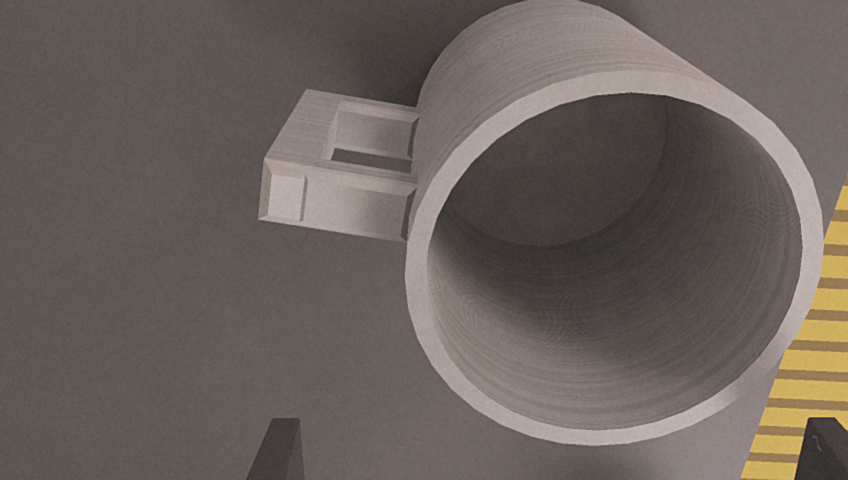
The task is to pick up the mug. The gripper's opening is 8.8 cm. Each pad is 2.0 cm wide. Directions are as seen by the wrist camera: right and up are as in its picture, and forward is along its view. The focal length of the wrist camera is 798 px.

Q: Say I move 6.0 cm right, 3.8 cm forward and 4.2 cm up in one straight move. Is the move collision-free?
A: No.

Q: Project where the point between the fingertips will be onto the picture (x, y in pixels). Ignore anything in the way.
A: [788, 231]

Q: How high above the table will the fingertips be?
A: 4.6 cm
